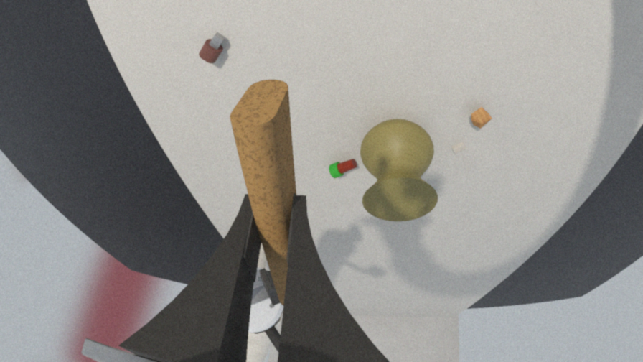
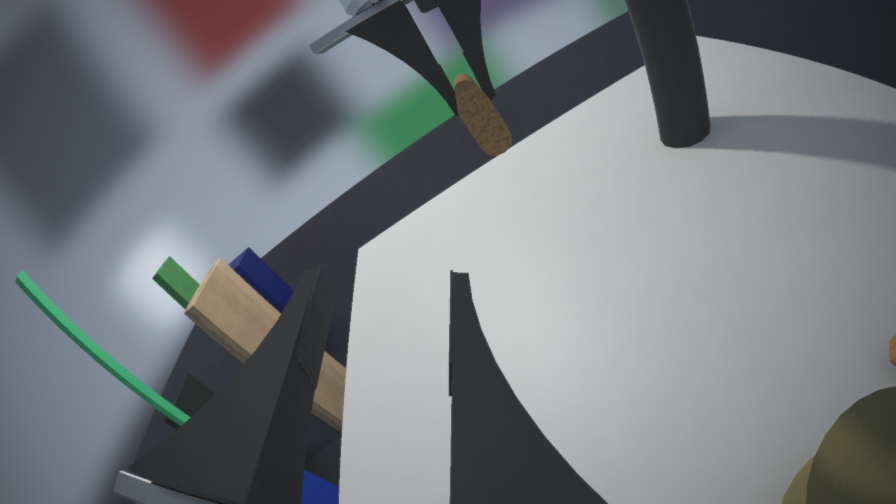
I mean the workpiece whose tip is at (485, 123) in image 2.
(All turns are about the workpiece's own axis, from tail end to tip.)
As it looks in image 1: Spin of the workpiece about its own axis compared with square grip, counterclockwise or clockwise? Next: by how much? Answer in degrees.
6 degrees clockwise

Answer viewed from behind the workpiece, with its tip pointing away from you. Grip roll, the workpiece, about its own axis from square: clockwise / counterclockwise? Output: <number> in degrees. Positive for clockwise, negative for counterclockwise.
6

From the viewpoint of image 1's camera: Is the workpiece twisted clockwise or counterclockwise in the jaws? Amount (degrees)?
6 degrees clockwise

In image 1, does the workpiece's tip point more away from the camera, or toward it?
Away

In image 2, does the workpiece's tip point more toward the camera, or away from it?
Toward

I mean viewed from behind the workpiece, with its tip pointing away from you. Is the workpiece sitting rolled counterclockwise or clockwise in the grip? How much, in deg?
6 degrees clockwise
